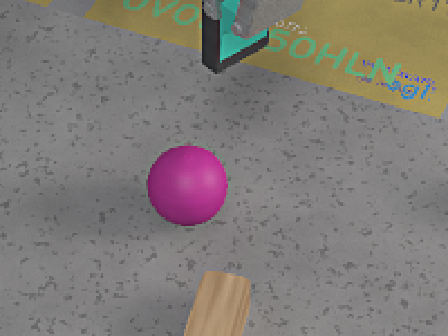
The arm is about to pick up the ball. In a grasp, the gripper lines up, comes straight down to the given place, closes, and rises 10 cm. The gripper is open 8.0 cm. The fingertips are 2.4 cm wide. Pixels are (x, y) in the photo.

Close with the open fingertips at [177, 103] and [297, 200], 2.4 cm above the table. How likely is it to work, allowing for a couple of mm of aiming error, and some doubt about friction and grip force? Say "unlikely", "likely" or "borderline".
unlikely
